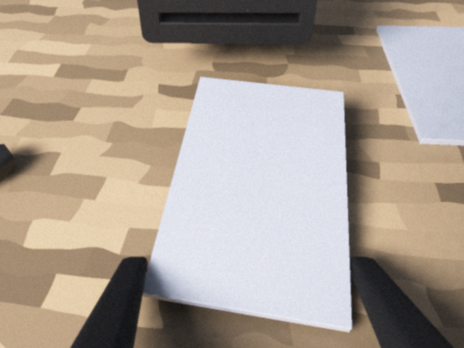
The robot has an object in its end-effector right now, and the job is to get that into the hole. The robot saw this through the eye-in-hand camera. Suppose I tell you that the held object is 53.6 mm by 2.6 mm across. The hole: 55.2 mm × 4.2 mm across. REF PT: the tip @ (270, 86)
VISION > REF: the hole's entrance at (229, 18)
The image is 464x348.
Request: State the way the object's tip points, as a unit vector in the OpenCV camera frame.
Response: [0.17, -0.75, 0.64]

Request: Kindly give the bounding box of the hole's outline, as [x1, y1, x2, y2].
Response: [159, 13, 300, 23]

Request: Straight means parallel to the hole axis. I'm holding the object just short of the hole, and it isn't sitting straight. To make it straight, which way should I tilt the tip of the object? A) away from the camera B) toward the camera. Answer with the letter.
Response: A

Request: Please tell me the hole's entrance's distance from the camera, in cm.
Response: 18.2 cm

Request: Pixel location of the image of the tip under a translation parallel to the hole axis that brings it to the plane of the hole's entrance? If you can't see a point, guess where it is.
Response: (267, 54)

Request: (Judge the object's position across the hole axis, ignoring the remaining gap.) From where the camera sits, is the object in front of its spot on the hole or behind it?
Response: behind

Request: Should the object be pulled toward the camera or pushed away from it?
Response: pulled

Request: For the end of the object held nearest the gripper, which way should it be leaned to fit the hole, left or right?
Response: right

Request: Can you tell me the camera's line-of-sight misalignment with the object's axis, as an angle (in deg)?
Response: 43°

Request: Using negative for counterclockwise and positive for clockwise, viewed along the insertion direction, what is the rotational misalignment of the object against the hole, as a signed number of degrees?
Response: +2°

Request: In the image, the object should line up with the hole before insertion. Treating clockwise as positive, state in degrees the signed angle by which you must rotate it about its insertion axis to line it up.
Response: -2°
